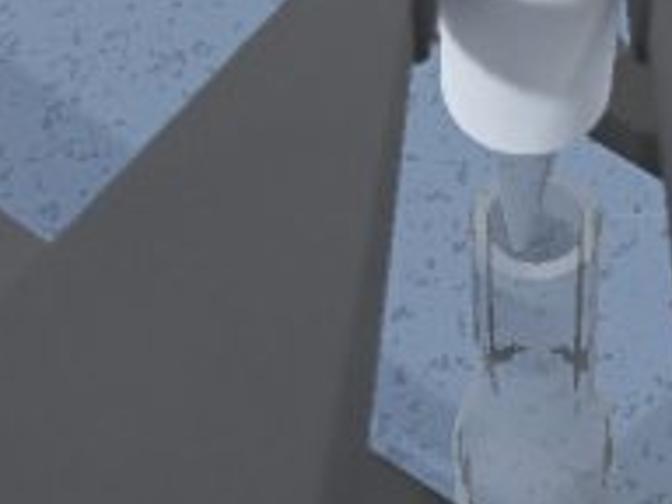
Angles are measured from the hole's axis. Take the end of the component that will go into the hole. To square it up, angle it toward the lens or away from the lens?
Toward the lens

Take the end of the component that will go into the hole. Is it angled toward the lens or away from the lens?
Away from the lens

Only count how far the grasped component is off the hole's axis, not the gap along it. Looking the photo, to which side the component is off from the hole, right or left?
Left

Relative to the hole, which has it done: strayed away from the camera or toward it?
toward

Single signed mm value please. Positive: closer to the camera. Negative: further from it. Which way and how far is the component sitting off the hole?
12.6

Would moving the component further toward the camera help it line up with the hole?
No
